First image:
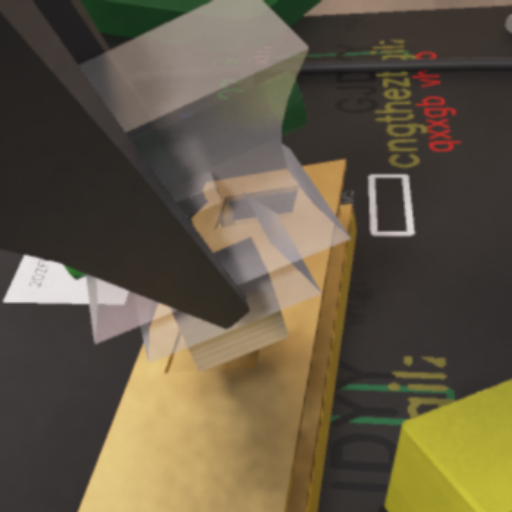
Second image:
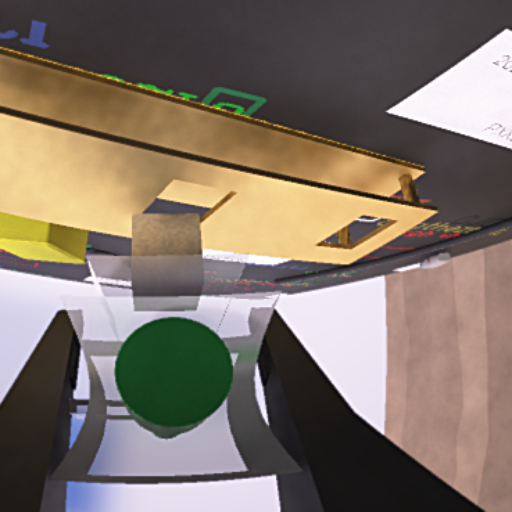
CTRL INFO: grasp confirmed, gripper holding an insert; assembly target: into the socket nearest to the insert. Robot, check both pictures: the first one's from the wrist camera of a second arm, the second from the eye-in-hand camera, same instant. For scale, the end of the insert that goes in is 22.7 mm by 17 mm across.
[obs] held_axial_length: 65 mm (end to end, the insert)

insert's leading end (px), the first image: (236, 335)
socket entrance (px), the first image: (215, 346)
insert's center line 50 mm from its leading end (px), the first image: (164, 149)
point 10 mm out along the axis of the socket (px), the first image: (205, 315)
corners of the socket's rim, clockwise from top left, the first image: (180, 326), (266, 319), (255, 367), (163, 373)
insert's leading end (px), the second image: (164, 233)
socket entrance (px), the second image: (185, 206)
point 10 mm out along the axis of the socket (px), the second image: (186, 240)
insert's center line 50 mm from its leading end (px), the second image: (170, 418)
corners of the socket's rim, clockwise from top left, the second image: (174, 179), (237, 192), (194, 228), (136, 218)
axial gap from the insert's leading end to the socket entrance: 5.3 mm
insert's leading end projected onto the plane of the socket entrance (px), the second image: (164, 216)
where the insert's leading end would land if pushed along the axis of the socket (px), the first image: (241, 351)
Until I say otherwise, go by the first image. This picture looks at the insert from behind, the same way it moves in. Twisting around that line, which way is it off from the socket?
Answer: Counterclockwise.
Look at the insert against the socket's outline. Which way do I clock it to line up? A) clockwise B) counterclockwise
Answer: A
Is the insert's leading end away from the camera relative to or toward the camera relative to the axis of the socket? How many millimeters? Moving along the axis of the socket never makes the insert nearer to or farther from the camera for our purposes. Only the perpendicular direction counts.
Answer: toward, 5.3 mm
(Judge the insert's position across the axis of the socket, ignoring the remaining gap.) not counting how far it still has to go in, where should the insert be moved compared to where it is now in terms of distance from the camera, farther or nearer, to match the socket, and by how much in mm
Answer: farther, 5.3 mm
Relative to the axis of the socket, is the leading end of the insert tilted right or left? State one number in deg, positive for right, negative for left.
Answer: 3
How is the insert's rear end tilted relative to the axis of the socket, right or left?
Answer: left
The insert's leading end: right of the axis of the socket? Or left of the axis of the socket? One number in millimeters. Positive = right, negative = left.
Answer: 5.7
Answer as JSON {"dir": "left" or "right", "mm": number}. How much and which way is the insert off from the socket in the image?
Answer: {"dir": "right", "mm": 5.7}
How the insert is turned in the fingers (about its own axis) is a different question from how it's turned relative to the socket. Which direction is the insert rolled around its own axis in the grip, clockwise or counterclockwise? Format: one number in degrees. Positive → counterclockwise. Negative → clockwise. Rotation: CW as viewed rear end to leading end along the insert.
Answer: 1
